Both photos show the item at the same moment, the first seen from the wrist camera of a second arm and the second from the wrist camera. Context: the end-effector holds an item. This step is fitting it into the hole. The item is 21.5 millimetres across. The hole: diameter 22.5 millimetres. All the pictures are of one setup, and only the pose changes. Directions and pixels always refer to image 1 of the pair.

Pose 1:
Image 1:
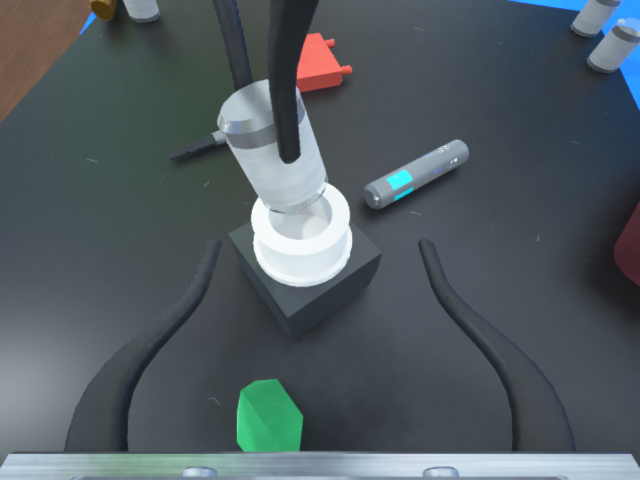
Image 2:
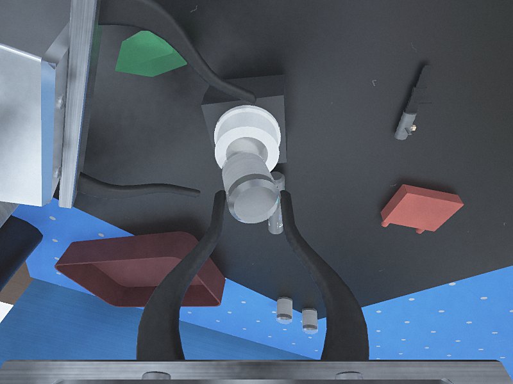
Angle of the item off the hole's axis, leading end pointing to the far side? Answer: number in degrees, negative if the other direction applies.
-6

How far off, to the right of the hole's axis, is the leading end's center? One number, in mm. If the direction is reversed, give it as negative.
-0.8

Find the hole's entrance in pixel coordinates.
(300, 213)

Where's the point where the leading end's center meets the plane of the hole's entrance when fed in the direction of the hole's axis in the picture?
(298, 218)

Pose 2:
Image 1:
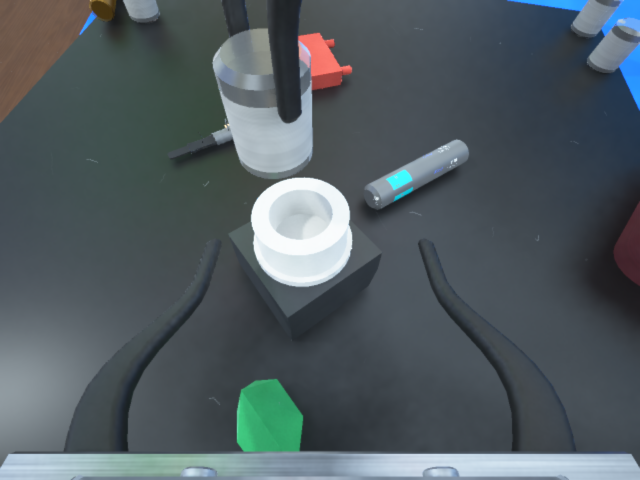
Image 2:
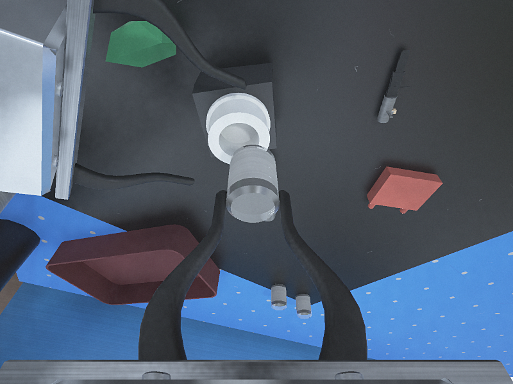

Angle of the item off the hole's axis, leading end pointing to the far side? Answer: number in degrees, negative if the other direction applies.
4

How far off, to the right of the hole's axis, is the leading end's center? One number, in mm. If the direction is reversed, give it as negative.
-5.3

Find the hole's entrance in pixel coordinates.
(300, 213)

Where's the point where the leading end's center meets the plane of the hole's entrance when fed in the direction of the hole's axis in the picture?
(284, 205)

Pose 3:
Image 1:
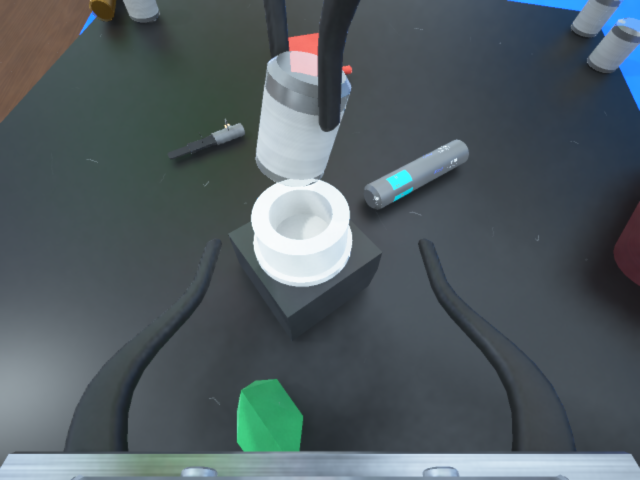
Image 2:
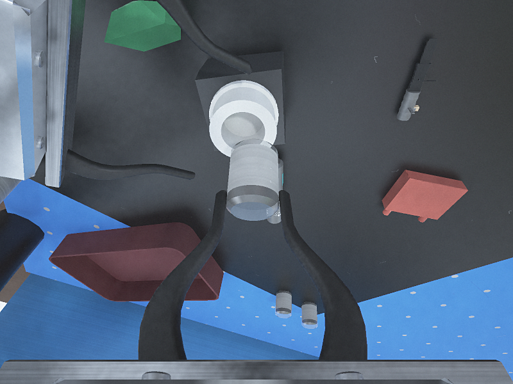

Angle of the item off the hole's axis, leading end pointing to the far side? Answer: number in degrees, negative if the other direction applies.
-5

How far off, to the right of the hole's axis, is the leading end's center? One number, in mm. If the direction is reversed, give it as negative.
-2.1

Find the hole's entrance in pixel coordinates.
(300, 213)

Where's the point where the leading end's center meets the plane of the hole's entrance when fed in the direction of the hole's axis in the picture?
(293, 202)

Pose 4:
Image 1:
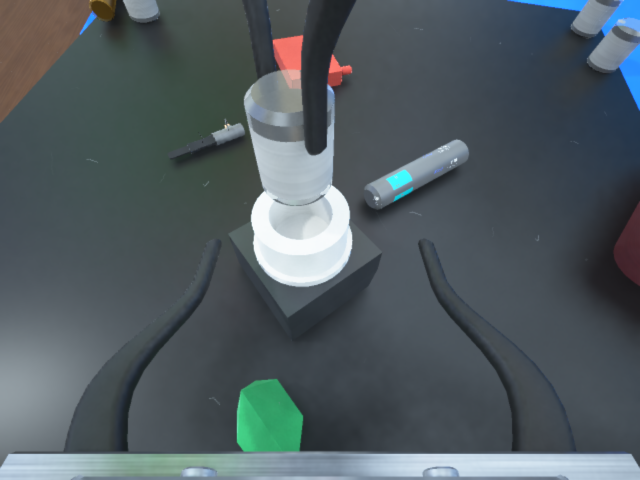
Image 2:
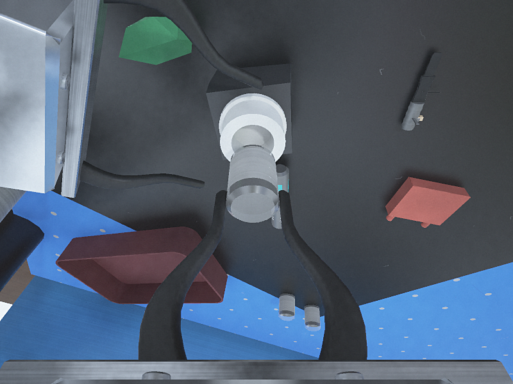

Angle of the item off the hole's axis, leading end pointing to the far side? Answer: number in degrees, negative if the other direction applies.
0

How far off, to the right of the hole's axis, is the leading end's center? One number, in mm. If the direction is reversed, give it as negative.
0.0

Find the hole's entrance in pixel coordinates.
(300, 213)

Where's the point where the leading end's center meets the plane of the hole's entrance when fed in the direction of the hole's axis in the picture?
(300, 213)

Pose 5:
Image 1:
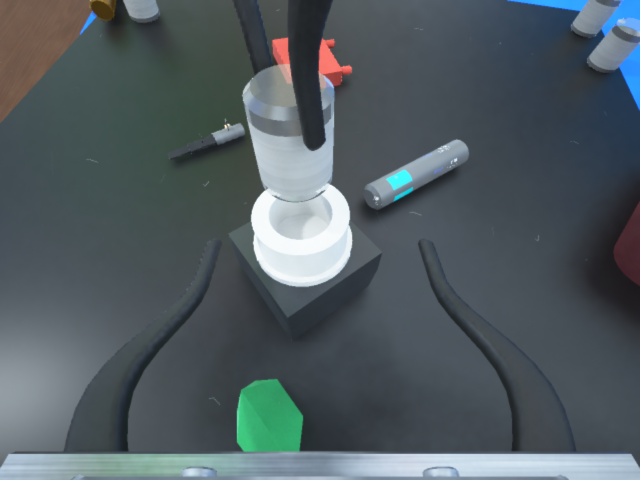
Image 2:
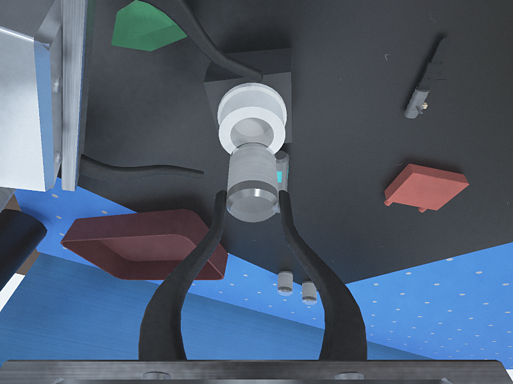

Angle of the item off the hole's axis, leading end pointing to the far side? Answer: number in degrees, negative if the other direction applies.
0

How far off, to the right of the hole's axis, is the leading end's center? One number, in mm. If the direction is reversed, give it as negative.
0.0

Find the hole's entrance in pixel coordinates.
(300, 213)

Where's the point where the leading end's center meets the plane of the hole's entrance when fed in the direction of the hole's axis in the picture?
(300, 212)
